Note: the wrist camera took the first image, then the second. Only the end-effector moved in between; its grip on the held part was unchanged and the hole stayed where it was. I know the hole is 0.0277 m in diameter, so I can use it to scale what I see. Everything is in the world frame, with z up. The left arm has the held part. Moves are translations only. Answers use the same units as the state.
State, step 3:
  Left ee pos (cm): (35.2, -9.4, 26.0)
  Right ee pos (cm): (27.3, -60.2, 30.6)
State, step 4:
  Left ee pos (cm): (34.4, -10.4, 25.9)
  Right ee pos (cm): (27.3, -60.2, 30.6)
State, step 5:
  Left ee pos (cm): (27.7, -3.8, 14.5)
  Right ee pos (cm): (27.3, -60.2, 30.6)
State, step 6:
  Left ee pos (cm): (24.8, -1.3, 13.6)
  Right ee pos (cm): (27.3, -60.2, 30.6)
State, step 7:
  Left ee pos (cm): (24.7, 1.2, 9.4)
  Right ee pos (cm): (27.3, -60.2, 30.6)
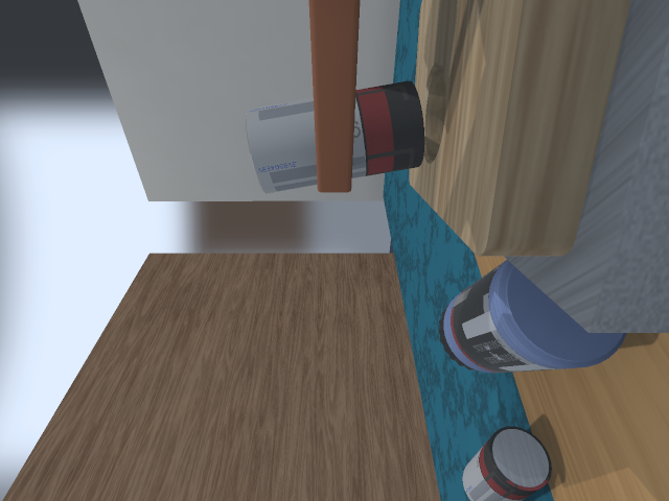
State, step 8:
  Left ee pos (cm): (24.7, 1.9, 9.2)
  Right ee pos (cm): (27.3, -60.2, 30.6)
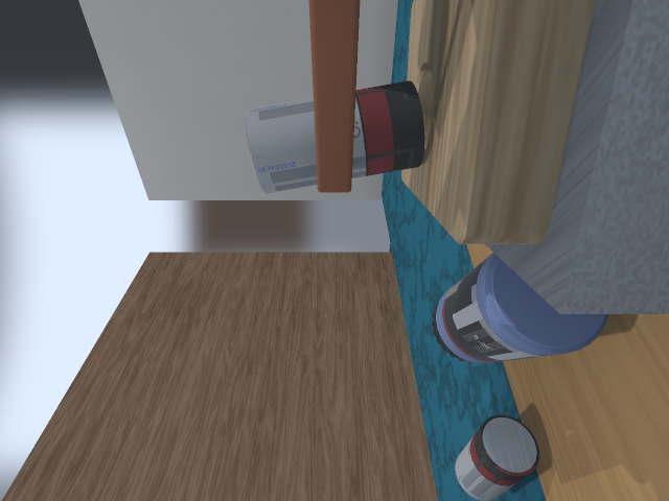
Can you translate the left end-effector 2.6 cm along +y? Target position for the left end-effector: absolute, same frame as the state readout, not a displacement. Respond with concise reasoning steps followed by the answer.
Now at (24.7, 1.9, 9.2)
Move by (0.0, 2.6, 0.0)
x: 24.7 + 0.0 = 24.7
y: 1.9 + 2.6 = 4.5
z: 9.2 + 0.0 = 9.2
Answer: (24.7, 4.5, 9.2)
